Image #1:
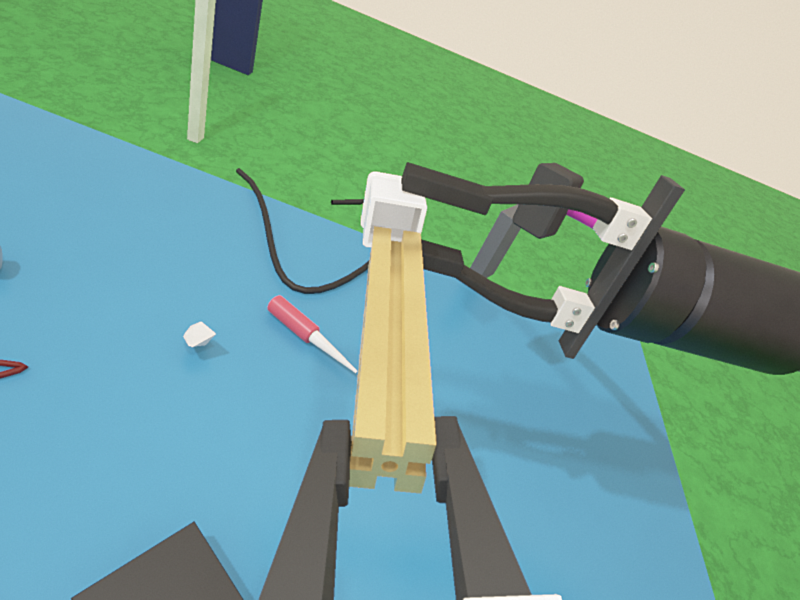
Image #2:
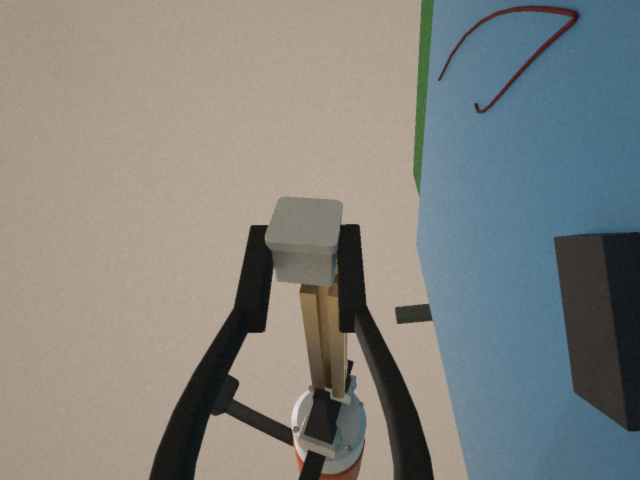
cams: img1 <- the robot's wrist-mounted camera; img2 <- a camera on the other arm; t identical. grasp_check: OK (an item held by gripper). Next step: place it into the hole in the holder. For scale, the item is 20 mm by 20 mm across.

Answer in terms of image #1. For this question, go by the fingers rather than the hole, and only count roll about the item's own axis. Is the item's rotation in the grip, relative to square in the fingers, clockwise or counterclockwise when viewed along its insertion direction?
Clockwise
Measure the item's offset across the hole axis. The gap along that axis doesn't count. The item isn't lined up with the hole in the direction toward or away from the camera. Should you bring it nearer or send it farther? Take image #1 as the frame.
Nearer
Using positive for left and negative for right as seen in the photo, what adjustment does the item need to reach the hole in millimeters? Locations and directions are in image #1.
-0.8 mm
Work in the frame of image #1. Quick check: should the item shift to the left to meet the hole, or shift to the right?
It should shift to the right.
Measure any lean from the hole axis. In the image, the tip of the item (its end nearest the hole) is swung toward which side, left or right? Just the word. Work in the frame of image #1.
right
